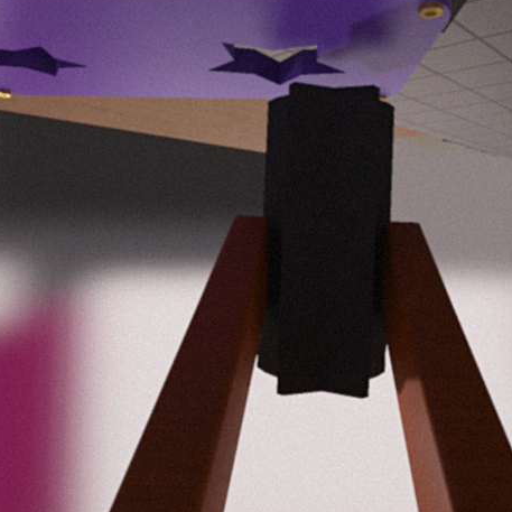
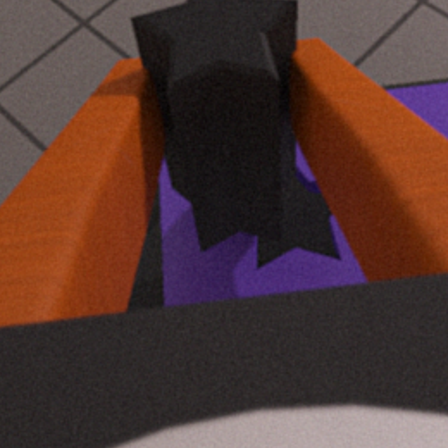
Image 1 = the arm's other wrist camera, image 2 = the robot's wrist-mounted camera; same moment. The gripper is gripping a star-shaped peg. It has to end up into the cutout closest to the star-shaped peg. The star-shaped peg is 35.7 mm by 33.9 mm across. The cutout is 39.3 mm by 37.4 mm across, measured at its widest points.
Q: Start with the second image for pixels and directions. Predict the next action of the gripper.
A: Move the star-shaped peg 15 mm right and 2 mm to the near side. Then guide it straight in.
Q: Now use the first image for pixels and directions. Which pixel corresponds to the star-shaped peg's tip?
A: [332, 95]
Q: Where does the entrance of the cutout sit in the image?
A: [276, 64]
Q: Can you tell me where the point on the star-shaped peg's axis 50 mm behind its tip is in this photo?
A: [325, 281]
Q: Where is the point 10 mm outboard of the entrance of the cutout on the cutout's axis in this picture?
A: [275, 101]
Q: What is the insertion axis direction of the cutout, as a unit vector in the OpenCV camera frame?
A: [0.01, -1.00, 0.05]
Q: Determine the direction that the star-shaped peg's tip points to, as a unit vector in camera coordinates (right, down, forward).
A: [0.04, -1.00, 0.03]
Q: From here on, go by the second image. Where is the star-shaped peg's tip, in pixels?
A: [236, 200]
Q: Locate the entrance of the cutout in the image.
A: [290, 211]
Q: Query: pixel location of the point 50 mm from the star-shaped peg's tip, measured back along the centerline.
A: [224, 98]
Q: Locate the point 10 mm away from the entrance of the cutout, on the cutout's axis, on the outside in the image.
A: [289, 195]
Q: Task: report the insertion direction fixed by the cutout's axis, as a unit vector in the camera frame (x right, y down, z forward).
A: [0.07, 0.56, 0.82]
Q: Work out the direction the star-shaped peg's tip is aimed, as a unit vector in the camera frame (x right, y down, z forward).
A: [0.05, 0.58, 0.81]
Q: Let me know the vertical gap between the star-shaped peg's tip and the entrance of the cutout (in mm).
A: 8 mm
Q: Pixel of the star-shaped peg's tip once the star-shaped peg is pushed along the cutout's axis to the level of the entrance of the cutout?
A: [238, 212]
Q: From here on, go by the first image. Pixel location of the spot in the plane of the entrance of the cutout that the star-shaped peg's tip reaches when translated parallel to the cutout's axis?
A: [332, 67]
